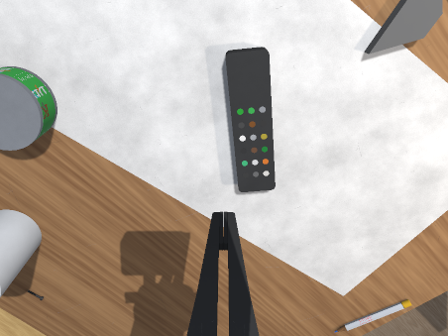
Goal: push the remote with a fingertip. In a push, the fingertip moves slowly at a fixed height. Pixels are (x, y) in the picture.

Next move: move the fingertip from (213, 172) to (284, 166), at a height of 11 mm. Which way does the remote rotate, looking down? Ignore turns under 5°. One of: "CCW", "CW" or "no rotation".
CCW
